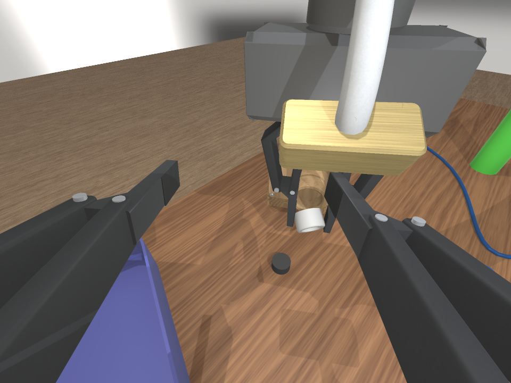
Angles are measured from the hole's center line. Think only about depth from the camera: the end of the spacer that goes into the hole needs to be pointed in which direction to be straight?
Away from the camera

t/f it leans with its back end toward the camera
false

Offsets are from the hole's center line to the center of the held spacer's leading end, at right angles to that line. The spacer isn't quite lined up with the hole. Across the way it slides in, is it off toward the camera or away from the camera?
away

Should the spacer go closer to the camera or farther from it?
Closer

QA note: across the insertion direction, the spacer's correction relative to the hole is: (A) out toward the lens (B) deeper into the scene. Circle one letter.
A

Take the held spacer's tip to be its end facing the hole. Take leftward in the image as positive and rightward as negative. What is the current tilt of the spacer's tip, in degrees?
18°
